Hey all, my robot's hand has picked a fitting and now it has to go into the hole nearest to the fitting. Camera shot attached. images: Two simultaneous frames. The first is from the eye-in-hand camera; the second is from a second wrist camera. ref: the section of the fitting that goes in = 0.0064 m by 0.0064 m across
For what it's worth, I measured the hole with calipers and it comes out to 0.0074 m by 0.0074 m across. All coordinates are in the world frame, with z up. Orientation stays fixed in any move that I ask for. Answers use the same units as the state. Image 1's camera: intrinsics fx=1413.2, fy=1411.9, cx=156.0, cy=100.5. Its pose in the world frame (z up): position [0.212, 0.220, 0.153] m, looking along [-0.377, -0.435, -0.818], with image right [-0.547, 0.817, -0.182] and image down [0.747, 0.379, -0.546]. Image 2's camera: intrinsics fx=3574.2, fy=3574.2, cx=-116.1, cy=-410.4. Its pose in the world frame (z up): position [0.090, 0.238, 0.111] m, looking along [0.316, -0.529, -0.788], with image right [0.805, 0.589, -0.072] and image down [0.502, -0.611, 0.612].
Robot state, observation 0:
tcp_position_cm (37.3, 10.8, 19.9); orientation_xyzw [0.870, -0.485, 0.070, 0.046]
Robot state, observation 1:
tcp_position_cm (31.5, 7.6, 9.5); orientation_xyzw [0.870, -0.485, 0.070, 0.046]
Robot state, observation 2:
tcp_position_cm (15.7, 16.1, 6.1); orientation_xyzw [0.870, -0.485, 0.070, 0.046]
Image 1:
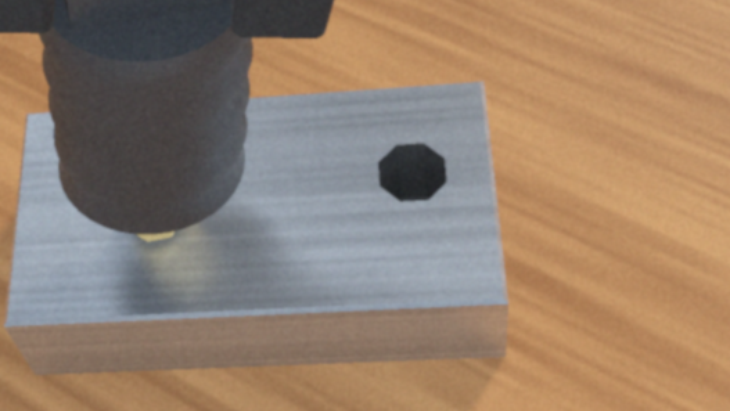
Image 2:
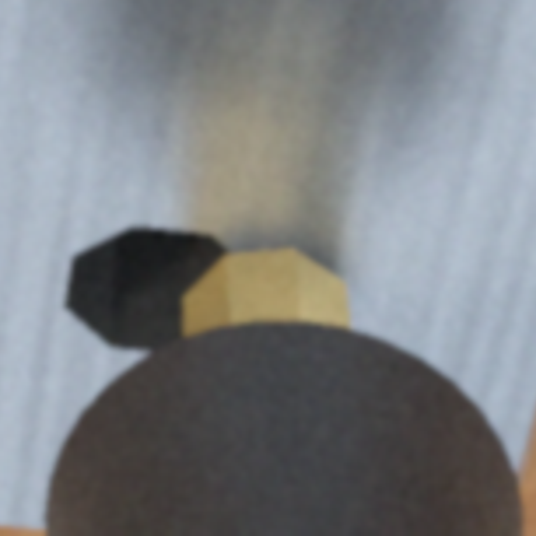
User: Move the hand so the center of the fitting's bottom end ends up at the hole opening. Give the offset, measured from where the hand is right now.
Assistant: (-0.3, -0.3, -0.1)
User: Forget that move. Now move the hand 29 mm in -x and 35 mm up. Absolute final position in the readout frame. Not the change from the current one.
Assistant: (12.8, 16.1, 9.6)
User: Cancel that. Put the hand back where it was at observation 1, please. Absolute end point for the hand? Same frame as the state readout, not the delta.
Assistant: (31.5, 7.6, 9.5)
